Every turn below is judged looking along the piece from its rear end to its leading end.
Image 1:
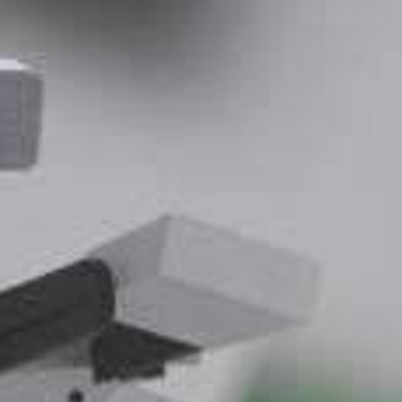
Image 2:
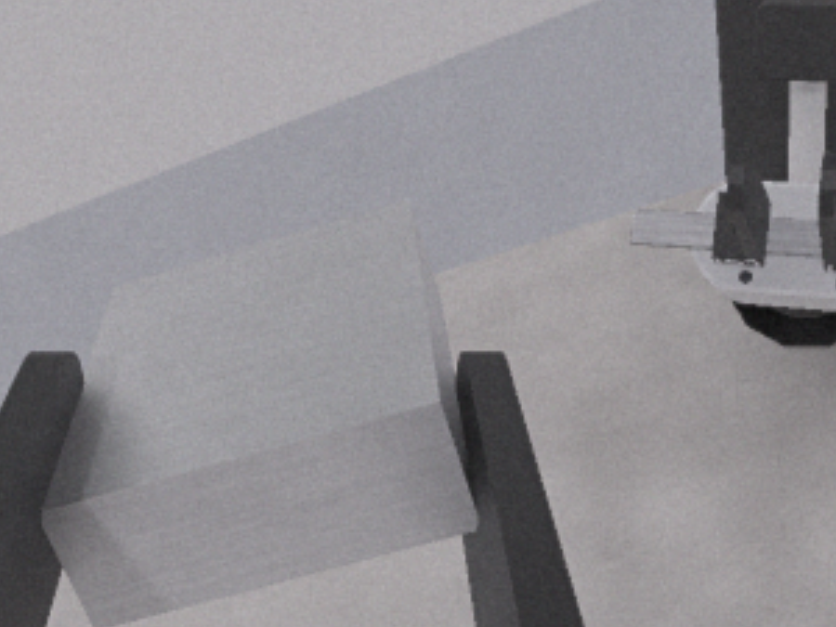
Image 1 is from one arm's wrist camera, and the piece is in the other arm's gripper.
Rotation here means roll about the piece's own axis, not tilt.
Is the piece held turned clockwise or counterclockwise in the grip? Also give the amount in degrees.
Counterclockwise, 17.9°

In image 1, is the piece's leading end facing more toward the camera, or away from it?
Toward

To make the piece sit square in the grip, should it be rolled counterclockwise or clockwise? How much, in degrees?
Clockwise, 17.9°
